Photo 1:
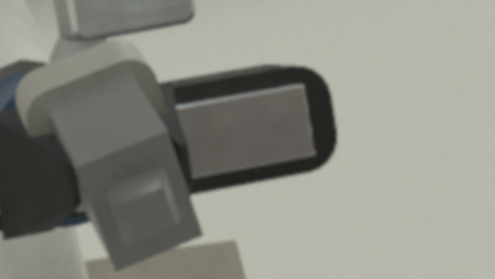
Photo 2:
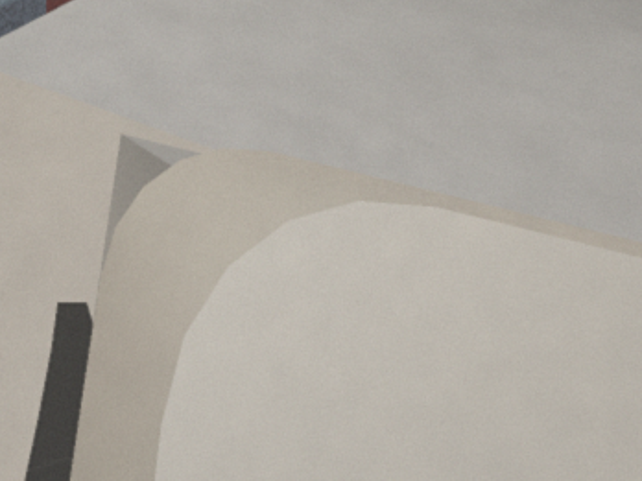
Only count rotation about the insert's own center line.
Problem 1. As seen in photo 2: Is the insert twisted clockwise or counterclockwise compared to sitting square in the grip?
Clockwise
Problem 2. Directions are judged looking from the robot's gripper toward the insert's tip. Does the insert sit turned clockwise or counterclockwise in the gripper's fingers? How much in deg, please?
Clockwise, 14 deg
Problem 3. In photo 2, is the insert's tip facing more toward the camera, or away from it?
Away
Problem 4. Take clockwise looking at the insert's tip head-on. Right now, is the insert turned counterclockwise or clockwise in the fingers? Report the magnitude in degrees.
Counterclockwise, 14 deg
